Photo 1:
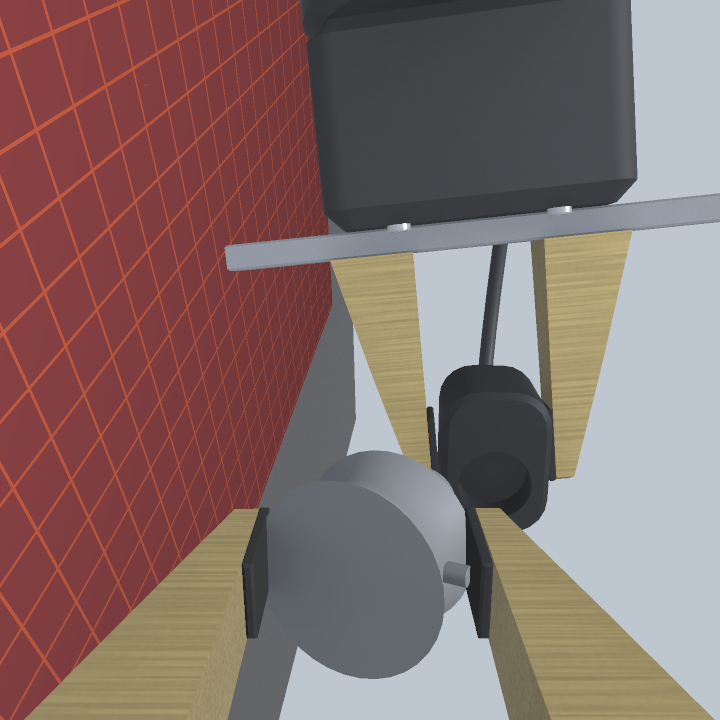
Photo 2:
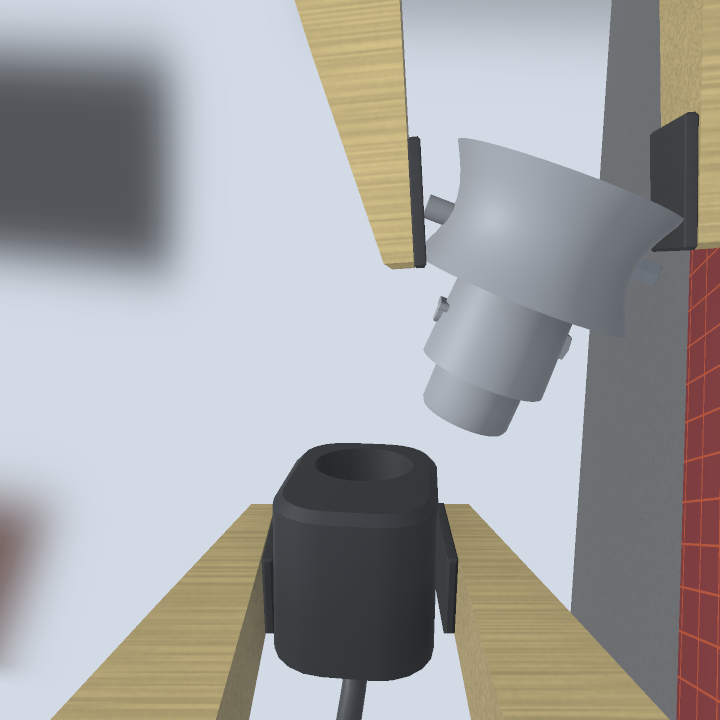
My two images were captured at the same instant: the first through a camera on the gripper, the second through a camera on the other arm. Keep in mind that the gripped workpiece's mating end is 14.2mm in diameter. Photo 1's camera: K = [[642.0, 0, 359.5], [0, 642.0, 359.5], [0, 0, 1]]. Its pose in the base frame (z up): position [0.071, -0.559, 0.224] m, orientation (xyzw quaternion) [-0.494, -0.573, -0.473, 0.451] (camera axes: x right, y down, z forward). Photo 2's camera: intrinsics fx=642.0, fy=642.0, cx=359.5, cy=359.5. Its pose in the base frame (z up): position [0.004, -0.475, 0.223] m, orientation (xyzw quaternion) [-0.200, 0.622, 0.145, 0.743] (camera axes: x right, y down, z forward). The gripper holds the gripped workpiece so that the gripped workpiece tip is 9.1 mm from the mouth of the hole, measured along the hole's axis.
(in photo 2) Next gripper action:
Swing the gripped workpiece's rear end 20° to the left and 5° away from the viewer, pivoting on its tip. Shift the gripped workpiece 15.8 mm to the left and 1.1 mm away from the viewer. Then guide it straight in.
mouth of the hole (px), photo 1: (495, 485)
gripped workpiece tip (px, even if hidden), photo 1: (424, 498)
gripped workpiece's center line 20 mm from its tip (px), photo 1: (388, 535)
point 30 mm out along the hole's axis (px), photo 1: (514, 559)
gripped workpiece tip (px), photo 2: (463, 414)
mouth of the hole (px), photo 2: (363, 463)
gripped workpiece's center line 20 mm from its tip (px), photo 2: (514, 298)
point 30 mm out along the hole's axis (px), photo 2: (366, 280)
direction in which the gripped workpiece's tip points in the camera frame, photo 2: [-0.34, 0.90, 0.27]
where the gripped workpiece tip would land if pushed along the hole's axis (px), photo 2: (461, 469)
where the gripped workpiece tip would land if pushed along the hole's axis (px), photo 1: (424, 479)
